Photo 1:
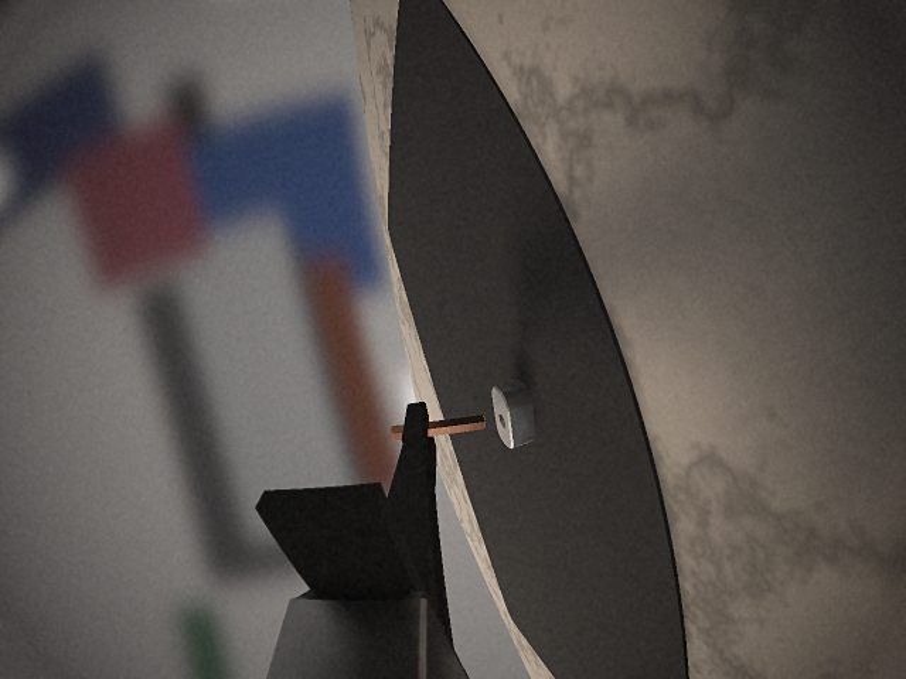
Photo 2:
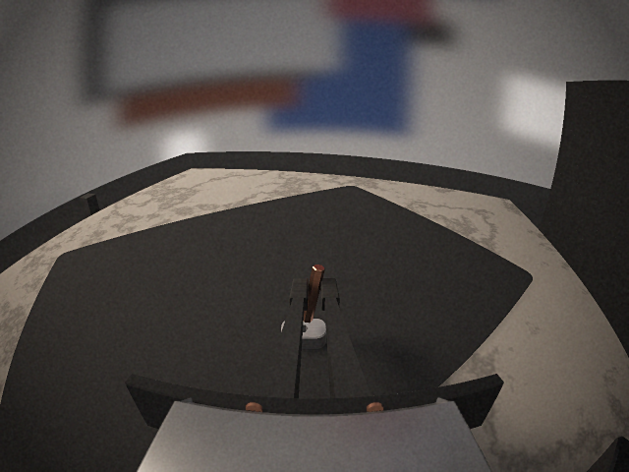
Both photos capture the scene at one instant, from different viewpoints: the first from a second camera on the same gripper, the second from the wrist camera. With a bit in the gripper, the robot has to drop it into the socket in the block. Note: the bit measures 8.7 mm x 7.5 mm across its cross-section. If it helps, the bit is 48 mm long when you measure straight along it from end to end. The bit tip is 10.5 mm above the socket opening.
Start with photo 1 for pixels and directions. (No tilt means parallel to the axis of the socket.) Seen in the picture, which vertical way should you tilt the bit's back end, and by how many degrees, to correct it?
Down, 10°
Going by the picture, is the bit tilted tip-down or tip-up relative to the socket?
tip-down
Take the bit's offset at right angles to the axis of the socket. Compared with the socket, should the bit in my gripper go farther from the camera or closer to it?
It should go farther from the camera.
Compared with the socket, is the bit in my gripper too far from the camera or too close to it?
It's too close to the camera.
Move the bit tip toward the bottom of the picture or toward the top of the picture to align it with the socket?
down
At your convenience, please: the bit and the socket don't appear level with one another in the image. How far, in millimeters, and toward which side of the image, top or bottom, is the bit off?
Toward the top, 3.0 mm
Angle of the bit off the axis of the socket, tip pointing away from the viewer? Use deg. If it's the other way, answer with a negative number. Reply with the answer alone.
4
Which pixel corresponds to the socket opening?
(502, 421)
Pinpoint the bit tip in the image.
(483, 421)
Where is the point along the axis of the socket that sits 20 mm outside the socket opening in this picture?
(467, 432)
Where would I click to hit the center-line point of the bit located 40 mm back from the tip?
(407, 431)
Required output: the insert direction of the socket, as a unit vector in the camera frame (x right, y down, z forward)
[0.94, -0.26, 0.22]
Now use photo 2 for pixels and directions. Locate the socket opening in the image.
(302, 328)
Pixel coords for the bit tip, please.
(307, 319)
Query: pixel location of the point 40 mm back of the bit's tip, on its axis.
(316, 277)
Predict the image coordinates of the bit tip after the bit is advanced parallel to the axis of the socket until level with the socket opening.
(307, 328)
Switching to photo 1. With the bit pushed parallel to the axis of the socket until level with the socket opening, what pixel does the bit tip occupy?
(501, 415)
